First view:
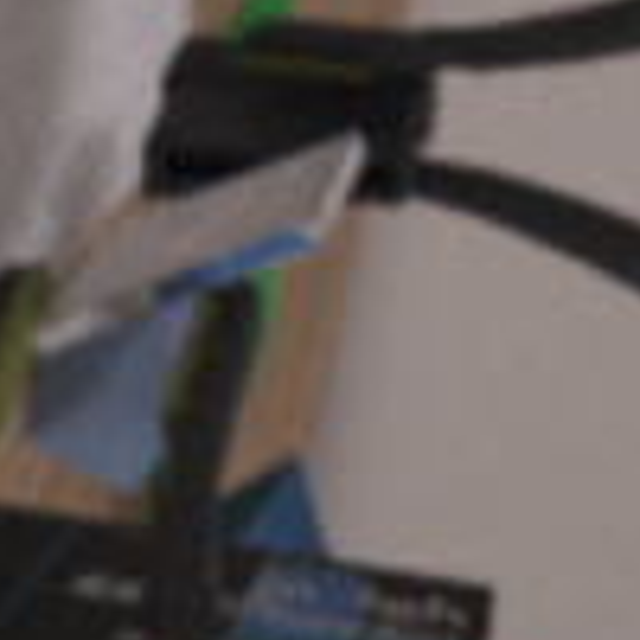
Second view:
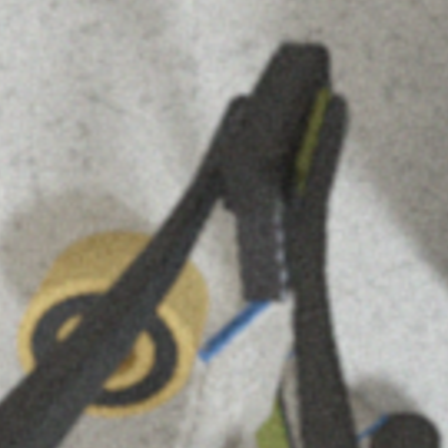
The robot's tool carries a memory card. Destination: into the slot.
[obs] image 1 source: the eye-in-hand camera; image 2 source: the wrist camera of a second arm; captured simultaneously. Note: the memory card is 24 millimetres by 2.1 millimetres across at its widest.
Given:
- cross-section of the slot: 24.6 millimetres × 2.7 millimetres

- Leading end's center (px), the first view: [246, 184]
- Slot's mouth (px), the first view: [273, 175]
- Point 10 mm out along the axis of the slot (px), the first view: [255, 225]
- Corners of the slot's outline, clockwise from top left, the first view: [157, 159], [388, 168], [389, 190], [158, 182]
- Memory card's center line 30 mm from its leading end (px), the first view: [179, 279]
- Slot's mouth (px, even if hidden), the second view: [290, 232]
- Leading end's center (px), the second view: [256, 302]
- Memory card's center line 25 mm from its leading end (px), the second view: [226, 428]
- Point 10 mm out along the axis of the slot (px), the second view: [294, 288]
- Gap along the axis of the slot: 12.9 mm
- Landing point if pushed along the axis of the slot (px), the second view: [250, 231]
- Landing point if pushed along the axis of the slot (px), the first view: [270, 121]

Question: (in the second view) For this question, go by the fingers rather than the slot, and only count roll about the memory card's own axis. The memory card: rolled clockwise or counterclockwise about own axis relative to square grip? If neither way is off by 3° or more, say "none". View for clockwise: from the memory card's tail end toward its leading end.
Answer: Counterclockwise

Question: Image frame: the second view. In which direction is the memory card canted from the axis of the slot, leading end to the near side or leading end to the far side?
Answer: Near side

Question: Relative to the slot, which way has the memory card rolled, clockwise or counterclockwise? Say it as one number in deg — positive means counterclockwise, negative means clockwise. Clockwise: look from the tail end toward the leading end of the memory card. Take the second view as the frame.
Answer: 23

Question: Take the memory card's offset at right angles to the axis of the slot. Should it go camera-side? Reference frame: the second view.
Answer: Yes.

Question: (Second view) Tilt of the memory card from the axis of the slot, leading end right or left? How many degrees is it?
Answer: Right, 15°

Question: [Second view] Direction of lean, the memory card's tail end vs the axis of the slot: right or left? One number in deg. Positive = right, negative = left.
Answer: -15
